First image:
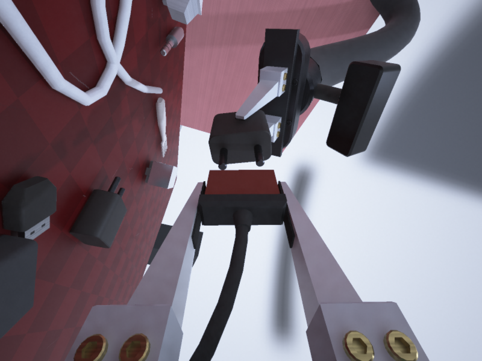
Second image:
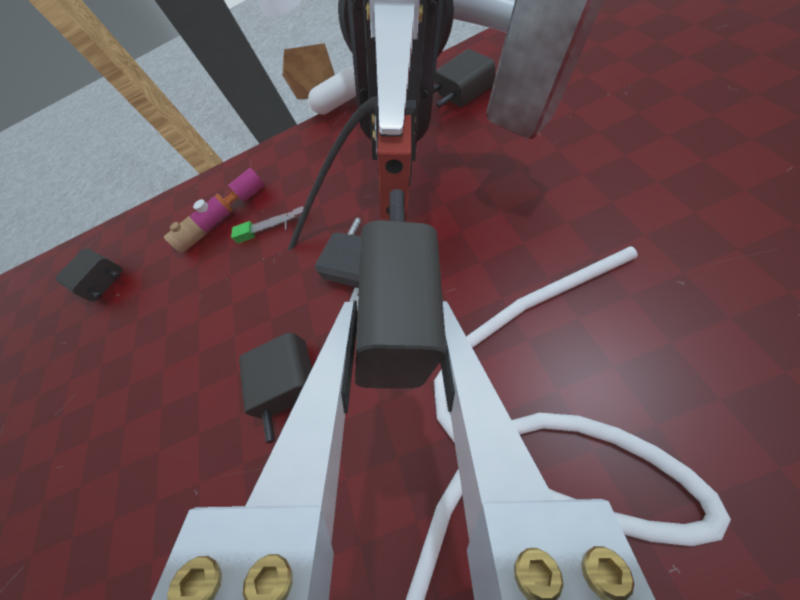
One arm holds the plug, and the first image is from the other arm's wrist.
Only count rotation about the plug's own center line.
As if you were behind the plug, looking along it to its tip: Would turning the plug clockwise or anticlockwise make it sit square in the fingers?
Anticlockwise
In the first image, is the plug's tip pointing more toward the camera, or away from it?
Toward
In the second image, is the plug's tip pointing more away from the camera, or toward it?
Away
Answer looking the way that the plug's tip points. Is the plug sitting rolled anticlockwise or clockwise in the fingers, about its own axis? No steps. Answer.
Clockwise
